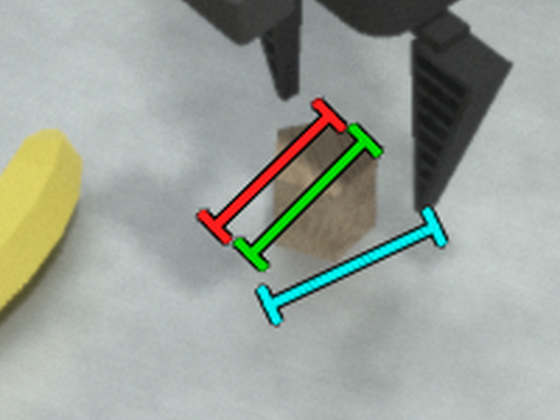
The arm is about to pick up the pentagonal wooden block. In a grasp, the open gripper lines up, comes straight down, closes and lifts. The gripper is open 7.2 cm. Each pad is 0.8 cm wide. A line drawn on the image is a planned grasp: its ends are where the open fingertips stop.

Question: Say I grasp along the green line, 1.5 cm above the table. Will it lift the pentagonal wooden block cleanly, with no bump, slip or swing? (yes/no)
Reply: yes
